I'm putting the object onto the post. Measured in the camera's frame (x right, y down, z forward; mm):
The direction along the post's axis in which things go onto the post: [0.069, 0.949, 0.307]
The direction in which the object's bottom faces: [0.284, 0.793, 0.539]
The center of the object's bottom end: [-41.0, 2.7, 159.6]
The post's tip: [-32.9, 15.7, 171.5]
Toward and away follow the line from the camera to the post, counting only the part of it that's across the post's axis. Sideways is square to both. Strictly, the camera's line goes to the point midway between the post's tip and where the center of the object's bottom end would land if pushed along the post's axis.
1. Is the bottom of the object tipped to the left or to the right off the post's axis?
Right
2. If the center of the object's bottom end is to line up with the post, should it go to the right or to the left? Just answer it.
Right
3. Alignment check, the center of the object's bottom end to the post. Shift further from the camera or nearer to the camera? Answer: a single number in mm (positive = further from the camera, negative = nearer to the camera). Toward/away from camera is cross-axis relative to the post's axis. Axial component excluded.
5
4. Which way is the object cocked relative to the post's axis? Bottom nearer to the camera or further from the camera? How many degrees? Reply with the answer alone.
Further, 12°
